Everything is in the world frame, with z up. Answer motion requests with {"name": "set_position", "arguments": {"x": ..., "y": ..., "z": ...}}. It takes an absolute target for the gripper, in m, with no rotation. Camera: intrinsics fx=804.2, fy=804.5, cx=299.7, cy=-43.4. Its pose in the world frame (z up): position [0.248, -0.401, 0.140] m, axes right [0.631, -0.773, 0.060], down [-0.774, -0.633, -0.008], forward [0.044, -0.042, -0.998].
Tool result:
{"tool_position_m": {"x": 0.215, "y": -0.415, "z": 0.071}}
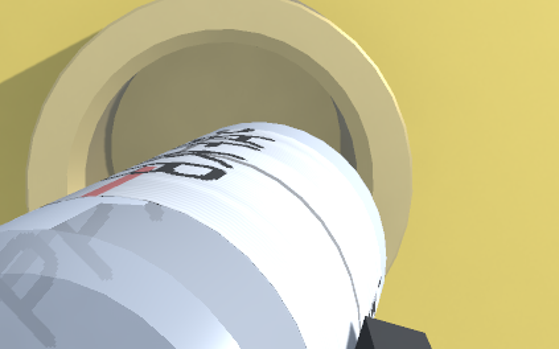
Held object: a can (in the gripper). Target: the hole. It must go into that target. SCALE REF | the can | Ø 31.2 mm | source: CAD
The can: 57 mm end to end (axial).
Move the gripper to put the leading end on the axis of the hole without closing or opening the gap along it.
{"name": "set_position", "arguments": {"x": 0.216, "y": -0.407, "z": 0.071}}
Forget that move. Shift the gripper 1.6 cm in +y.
{"name": "set_position", "arguments": {"x": 0.215, "y": -0.399, "z": 0.071}}
